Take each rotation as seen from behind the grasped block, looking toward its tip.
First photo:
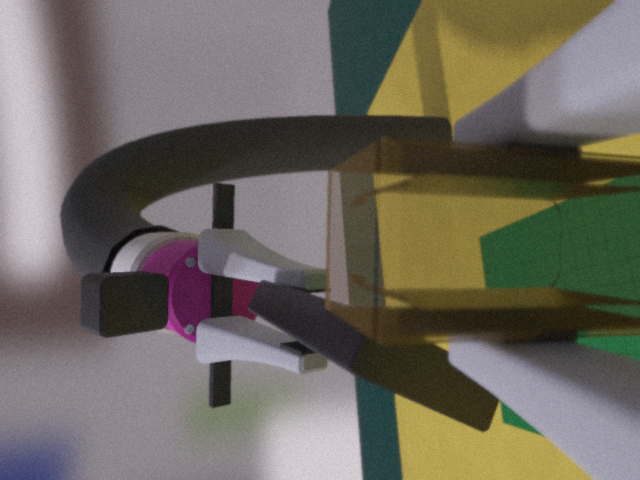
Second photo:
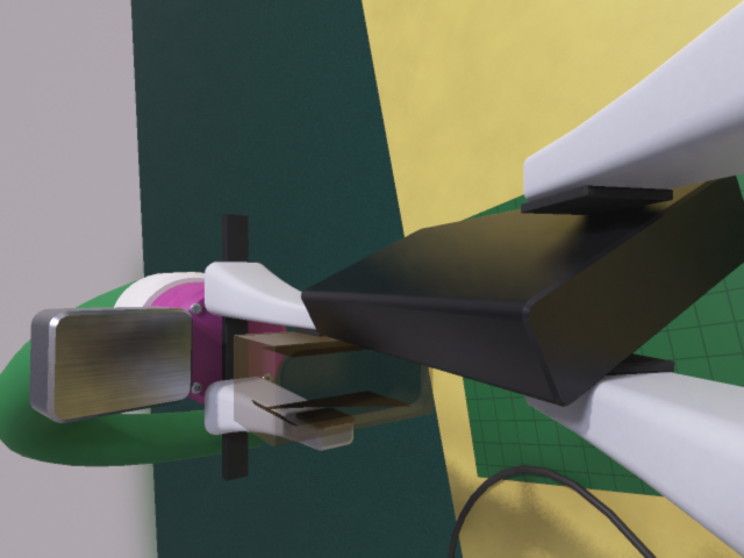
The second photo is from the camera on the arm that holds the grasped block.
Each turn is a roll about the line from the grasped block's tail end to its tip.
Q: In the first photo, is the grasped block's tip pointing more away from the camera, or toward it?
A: Toward
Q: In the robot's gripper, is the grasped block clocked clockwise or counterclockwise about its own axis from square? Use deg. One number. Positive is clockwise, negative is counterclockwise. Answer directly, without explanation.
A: -26
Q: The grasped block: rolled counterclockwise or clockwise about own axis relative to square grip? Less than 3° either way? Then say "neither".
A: Counterclockwise
